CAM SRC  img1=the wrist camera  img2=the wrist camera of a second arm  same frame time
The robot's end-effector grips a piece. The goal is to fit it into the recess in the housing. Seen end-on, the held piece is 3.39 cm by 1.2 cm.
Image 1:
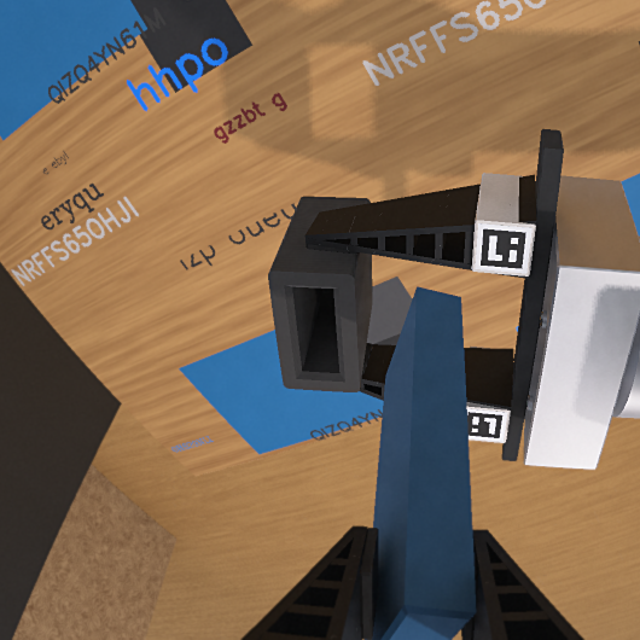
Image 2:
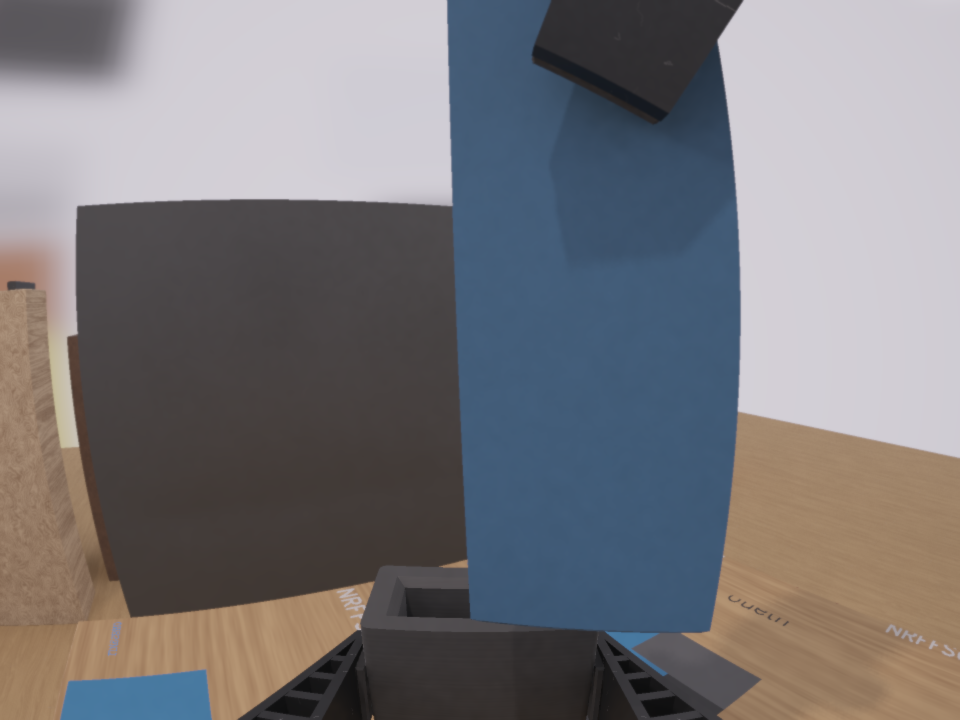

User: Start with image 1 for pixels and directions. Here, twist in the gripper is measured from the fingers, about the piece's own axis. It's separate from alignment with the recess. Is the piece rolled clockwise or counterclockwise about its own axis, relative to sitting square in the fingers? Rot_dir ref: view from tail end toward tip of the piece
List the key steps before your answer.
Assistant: Across its tip, its midline runs from [403, 332] to [439, 340]
Square in the fingers, that would run from [403, 335] to [439, 336]
So it's rolled about 15° clockwise
Final answer: clockwise
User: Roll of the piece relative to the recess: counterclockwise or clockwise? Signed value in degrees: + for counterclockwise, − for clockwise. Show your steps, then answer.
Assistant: Across its tip, its midline runs from [403, 332] to [439, 340]
Matched to the recess, that would run from [403, 335] to [439, 336]
So it's rolled about 15° clockwise
Final answer: -15
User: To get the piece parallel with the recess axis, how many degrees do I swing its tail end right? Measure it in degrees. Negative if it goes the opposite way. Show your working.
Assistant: Tip at [421, 336]
50 mm back along its center line: [417, 483]
If it were straight, that would be at [416, 478]
The difference has a component of 2.4 px right
At about 4.59 px/mm, that's 2.4 / 4.59 = 0.5 mm
Its tail end leans asin(0.5 / 50) = 1° that way, so its tip points left
Final answer: -1
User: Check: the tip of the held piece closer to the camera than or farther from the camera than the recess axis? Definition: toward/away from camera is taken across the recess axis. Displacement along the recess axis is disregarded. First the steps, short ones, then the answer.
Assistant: Image 1: tip at [421, 336], recess at [315, 336]
Image 2: tip at [591, 611], recess at [480, 596]
Let g be the gap along the axis, d the offset away from image 1's camera, and s the offset to the right in image 1
s ≈ 30.9 mm
In image 1 it looks -7.1 mm out along the axis: 0.65 g + 0.76 d - 0.09 s = -7.1
In image 2 it looks 16.6 mm across the axis (right is positive): -0.99 d - 0.15 s = 16.6
Solving: g = 18.4 mm, d = -21.4 mm
Final answer: closer
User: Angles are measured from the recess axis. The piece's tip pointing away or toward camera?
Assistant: toward
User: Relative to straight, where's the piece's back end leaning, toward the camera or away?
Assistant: It's leaning away from the camera.
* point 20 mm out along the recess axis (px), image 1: [305, 378]
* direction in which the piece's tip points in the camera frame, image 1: [0.00, -0.49, 0.87]
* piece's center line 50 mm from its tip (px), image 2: [597, 263]
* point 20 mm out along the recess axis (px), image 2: [480, 515]
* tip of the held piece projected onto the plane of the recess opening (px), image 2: [580, 698]
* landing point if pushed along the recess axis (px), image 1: [423, 297]
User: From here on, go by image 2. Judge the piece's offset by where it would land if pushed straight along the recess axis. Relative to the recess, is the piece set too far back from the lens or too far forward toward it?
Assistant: Too far forward toward the lens, 31.9 mm.
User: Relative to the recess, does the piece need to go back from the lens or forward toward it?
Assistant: Back from the lens, 31.9 mm.
